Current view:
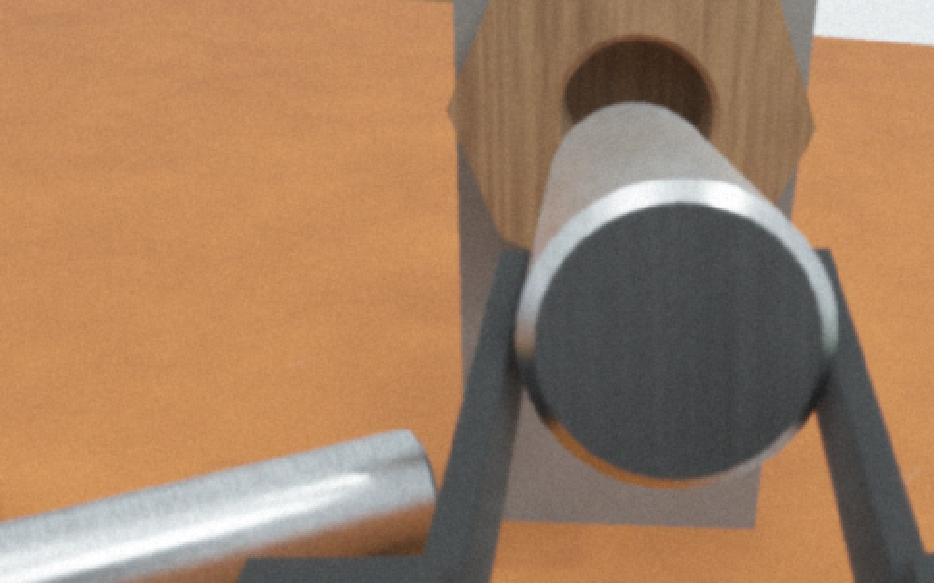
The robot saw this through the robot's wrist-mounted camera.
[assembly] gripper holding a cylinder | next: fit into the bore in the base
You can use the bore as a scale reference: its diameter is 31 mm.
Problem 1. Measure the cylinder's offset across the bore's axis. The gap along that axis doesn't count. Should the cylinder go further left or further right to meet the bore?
right
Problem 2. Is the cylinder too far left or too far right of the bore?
left
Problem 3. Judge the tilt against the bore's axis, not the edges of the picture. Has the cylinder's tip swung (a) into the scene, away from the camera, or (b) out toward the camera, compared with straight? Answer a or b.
a
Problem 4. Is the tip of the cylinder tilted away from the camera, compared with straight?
Yes
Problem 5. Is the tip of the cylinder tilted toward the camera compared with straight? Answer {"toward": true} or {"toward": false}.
{"toward": false}
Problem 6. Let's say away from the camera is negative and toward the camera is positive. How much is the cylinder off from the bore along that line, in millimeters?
-1 mm
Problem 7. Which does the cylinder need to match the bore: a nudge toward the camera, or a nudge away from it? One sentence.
It needs a nudge toward the camera.
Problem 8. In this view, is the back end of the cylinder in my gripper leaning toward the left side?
No
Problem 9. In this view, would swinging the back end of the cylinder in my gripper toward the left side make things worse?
No
